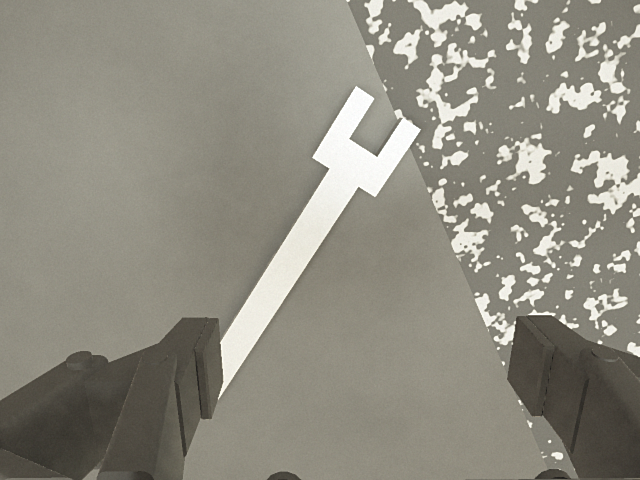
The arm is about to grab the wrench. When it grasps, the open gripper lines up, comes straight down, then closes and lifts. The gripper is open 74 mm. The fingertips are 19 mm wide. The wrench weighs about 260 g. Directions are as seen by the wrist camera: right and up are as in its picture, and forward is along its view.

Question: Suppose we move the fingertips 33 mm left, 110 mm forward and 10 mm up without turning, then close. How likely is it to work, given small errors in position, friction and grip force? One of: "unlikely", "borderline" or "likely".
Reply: unlikely
